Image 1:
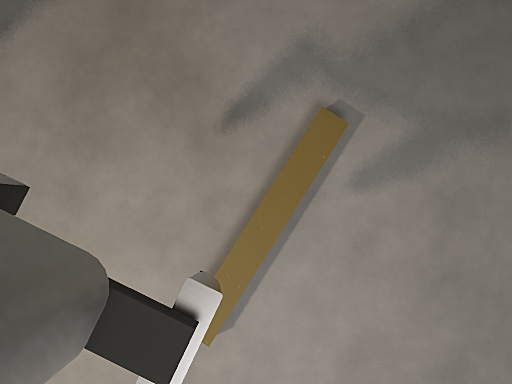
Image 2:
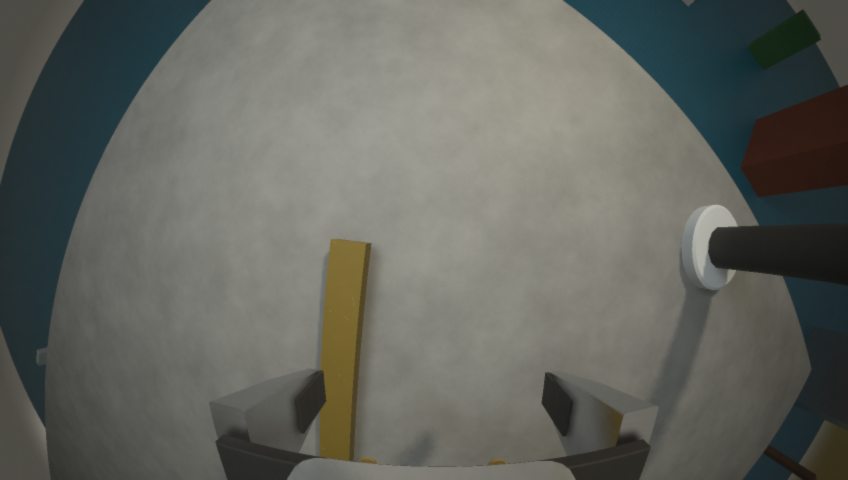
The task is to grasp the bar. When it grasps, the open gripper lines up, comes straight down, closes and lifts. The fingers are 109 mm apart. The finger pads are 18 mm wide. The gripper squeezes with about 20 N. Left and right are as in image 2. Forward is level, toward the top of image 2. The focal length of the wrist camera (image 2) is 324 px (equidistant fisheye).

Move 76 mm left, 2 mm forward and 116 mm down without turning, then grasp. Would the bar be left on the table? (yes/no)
no

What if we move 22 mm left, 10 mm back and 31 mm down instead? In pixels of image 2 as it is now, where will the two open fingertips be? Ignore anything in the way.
(308, 376) and (489, 383)

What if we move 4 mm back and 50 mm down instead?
(349, 359) and (519, 360)

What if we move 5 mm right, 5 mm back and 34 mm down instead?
(351, 370) and (532, 370)

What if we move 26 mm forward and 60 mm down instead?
(351, 311) and (517, 312)

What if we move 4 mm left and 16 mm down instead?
(327, 374) and (527, 377)

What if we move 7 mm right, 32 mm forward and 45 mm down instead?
(356, 308) and (535, 309)

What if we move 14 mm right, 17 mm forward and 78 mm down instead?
(377, 319) and (529, 319)

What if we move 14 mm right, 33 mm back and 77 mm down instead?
(379, 383) and (525, 382)
